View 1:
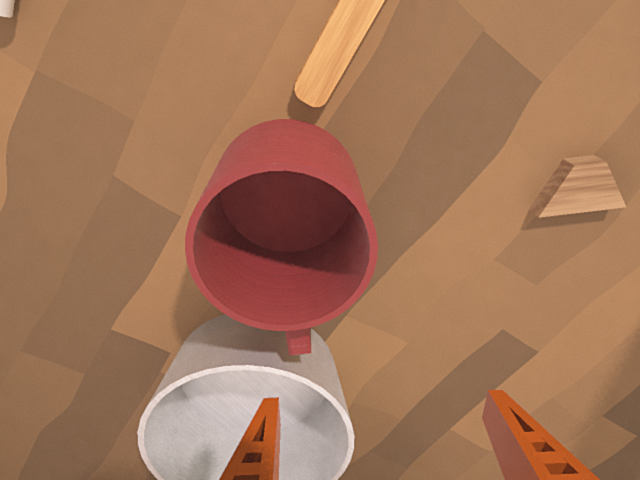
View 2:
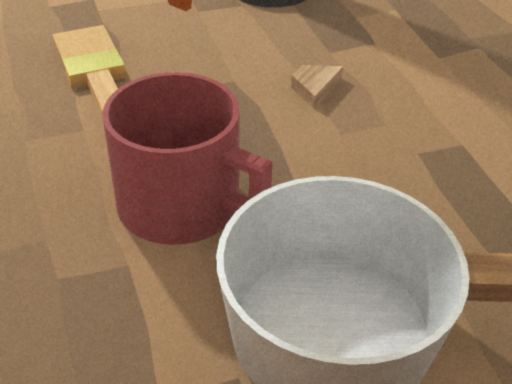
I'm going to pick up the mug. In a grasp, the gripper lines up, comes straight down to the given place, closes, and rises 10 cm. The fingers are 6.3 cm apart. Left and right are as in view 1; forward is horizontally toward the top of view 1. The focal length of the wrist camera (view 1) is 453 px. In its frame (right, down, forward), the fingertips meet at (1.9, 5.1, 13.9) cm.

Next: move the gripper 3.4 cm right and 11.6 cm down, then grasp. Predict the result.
A finger hits the mug on the way in.

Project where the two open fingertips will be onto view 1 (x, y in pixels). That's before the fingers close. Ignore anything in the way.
(352, 236) and (469, 233)

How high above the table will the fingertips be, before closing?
3.4 cm

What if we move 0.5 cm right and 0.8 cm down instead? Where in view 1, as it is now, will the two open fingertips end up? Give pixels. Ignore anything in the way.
(296, 391) and (491, 384)

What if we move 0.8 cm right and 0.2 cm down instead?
(305, 406) and (507, 399)

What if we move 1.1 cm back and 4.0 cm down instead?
(285, 350) and (443, 345)

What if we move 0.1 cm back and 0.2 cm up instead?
(279, 418) and (485, 411)
